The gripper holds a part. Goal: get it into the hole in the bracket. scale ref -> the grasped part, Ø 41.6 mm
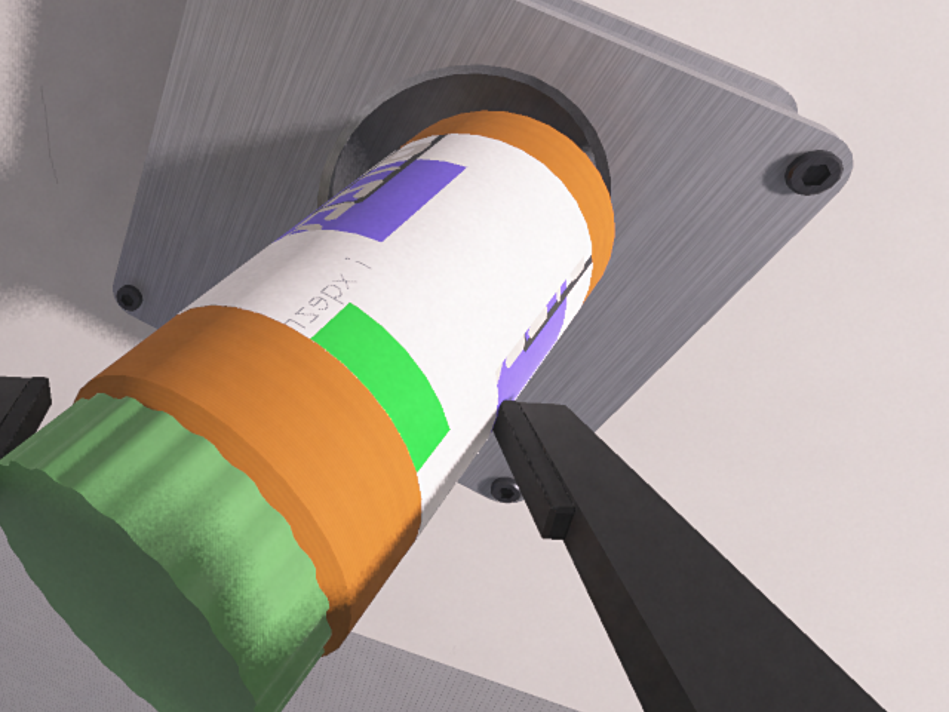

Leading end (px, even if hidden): (489, 223)
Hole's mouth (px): (451, 212)
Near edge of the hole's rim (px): (478, 76)
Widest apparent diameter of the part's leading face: 213 px
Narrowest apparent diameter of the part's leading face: 192 px
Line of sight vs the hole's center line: 20.9°
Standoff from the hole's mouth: 9.1 mm
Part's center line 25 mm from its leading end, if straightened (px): (479, 284)
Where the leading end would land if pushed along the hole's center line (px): (491, 206)
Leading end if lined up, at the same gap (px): (447, 230)
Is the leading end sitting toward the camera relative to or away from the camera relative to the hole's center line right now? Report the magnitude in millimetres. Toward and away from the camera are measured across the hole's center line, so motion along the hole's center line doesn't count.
2.1 mm toward
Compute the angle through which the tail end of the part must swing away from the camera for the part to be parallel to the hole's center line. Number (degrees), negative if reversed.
-6.7
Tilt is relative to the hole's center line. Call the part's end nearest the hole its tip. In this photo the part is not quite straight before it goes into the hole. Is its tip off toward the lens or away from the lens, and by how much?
Toward the lens, 6.7°
